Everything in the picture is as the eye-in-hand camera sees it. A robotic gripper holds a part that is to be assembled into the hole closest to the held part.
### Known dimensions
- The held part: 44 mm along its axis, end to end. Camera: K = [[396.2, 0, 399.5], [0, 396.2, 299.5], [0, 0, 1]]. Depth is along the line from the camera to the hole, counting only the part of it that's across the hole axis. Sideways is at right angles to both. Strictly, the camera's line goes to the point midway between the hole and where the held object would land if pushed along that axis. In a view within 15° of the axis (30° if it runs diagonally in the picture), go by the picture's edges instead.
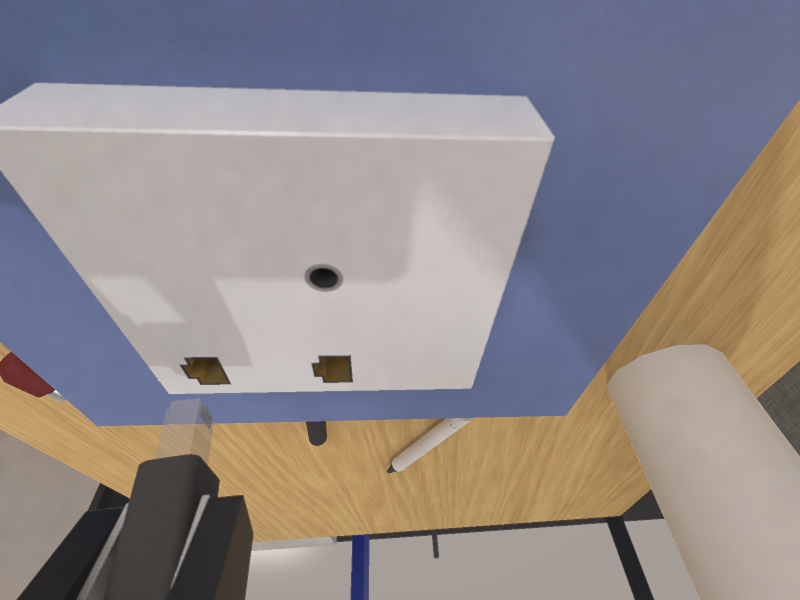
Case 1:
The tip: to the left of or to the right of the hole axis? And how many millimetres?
left, 0.3 mm

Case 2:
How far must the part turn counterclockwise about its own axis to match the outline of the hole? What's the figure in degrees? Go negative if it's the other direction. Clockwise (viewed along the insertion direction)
0

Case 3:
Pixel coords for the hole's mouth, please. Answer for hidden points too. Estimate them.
[208, 371]

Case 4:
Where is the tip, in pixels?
[194, 410]

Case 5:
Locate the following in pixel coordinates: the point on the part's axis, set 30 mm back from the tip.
[168, 546]

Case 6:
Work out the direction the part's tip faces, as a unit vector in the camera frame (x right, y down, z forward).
[-0.17, -0.73, 0.66]

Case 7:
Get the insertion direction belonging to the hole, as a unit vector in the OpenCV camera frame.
[-0.04, -0.73, 0.68]

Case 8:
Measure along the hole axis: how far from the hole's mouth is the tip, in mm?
12.0 mm

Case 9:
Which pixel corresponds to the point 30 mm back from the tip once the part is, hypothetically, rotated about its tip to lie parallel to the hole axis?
[147, 548]
